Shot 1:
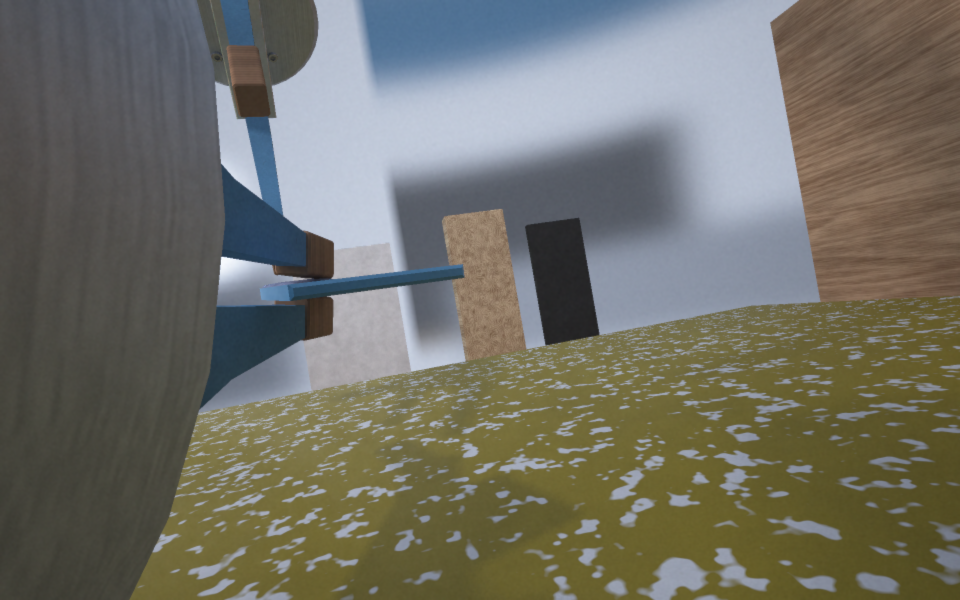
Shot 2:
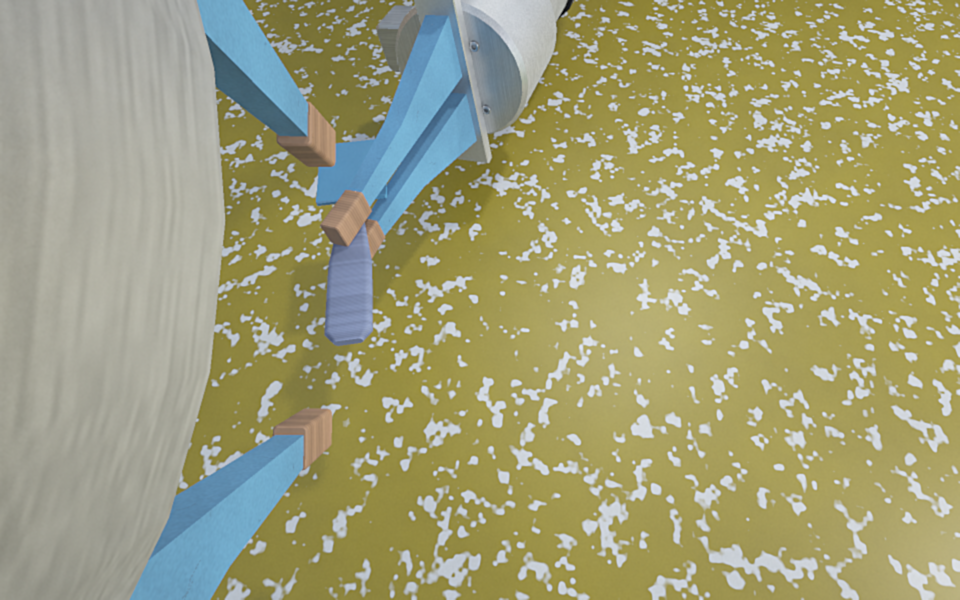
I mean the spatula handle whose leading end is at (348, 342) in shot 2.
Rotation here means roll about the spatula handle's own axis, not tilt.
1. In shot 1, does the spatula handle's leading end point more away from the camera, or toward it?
Away
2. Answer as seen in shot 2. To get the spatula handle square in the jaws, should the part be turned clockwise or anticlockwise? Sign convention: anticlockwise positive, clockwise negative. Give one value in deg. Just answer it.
9
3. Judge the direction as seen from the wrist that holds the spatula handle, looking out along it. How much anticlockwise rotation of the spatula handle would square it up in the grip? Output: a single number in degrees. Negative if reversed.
-9
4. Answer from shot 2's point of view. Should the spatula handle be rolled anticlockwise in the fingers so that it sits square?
Yes
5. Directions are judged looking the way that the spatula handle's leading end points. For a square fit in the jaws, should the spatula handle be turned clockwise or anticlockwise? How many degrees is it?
9 degrees clockwise
